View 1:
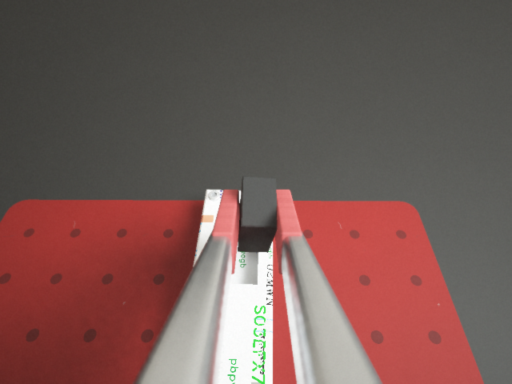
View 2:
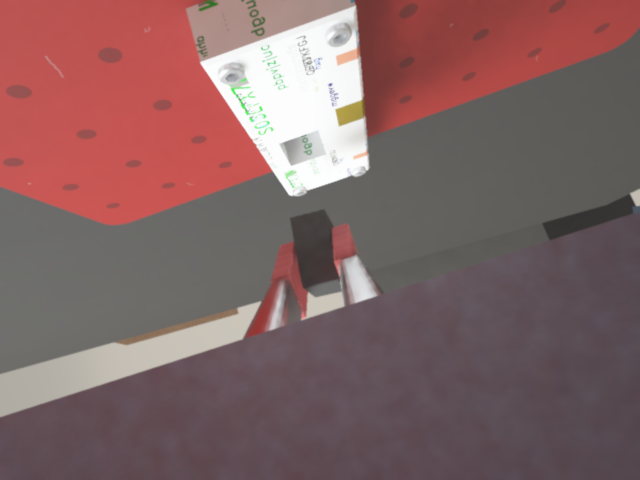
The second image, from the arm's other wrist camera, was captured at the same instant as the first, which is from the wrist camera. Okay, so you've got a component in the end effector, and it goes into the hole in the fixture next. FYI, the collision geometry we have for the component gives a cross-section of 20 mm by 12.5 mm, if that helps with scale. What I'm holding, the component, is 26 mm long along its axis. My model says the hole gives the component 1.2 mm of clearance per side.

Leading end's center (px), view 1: [253, 229]
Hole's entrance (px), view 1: [243, 261]
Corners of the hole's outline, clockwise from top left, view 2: [278, 143], [318, 129], [326, 154], [290, 166]
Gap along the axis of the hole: 26.8 mm
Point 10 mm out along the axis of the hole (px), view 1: [242, 253]
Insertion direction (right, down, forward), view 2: [-0.29, -0.93, 0.23]
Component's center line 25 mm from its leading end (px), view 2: [325, 288]
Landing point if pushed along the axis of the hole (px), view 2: [292, 157]
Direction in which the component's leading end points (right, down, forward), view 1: [-0.10, 0.51, 0.85]
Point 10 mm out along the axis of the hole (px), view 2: [311, 173]
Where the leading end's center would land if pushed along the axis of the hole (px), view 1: [253, 255]
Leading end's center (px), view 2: [313, 222]
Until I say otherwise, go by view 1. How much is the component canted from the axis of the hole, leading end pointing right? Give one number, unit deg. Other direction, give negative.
-5
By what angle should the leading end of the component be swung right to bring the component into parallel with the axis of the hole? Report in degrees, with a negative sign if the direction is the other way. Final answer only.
+5
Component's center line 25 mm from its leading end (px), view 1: [259, 201]
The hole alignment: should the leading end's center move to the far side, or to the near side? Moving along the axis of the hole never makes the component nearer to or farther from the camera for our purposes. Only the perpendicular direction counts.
Near side
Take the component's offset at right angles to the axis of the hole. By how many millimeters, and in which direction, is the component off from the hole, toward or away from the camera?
2.7 mm away from the camera
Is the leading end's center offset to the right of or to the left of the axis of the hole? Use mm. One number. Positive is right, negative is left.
+5.3
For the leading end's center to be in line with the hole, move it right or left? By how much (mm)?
Left, 5.3 mm
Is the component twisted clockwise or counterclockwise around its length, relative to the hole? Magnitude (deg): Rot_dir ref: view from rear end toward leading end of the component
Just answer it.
Counterclockwise, 2 deg
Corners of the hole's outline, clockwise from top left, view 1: [230, 240], [259, 241], [257, 284], [225, 283]
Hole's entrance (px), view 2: [303, 149]
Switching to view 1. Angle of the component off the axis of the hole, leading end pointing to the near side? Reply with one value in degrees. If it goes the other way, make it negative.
-6
